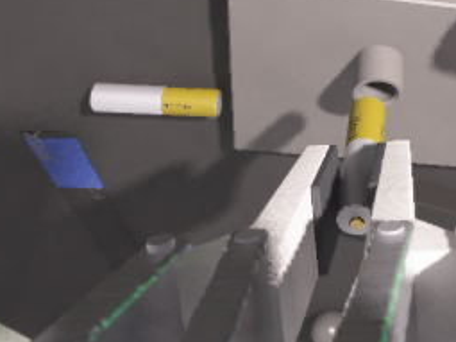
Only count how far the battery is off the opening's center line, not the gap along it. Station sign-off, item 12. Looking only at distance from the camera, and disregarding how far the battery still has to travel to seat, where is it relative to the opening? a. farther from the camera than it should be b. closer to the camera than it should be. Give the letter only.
b
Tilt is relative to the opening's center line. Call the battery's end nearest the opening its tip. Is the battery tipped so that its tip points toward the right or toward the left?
Its tip points toward the right.
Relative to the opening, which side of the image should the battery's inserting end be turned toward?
Left
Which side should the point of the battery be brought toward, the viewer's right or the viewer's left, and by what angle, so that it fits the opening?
The viewer's left, 1.7°
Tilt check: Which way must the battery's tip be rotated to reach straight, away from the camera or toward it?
The tip must be rotated 16.5° toward the camera.
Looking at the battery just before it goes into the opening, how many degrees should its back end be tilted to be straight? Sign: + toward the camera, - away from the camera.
-16.5°
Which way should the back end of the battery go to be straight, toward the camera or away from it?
Away from the camera, by 16.5°.
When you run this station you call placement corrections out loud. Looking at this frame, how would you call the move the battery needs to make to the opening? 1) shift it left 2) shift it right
2
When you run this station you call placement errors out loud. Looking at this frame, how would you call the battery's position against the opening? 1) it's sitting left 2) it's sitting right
1
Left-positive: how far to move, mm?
-3.0 mm
